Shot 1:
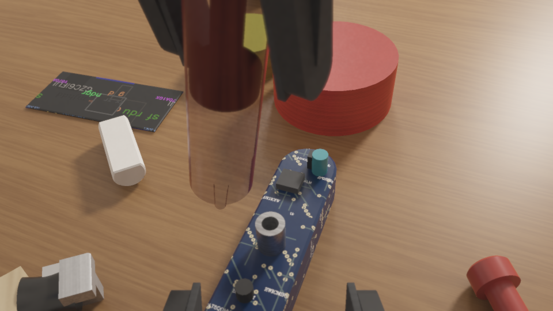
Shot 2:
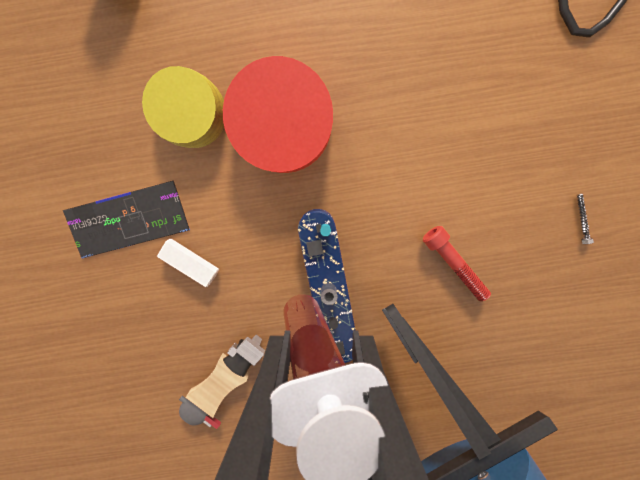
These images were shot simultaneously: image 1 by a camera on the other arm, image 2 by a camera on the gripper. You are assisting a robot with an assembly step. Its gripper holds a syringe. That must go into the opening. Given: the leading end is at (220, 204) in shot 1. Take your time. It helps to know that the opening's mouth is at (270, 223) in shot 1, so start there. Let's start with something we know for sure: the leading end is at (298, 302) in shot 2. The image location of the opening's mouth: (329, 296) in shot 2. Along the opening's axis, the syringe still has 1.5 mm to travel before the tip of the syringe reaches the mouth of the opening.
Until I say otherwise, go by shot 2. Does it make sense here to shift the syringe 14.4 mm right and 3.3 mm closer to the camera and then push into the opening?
No. Swing the syringe's tail end 9° left, pivoting on its leading end. Then make that move, and slide it straight in.
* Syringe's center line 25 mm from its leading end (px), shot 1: (222, 144)
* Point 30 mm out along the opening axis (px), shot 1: (264, 141)
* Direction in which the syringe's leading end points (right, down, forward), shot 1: [-0.11, 0.65, 0.75]
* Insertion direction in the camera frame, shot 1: [0.04, 0.71, 0.70]
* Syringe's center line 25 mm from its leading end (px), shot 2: (305, 323)
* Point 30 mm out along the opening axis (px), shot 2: (330, 322)
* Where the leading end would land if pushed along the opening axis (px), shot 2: (299, 301)
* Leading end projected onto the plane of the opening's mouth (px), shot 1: (221, 208)

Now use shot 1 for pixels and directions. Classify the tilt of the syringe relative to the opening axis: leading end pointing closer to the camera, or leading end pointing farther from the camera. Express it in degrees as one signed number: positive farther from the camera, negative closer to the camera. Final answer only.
6

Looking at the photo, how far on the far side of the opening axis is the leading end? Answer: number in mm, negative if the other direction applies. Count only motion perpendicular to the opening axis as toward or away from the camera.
7.5

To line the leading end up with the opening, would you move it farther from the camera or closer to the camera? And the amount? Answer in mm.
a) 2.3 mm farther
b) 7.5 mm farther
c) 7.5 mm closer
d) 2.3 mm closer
c
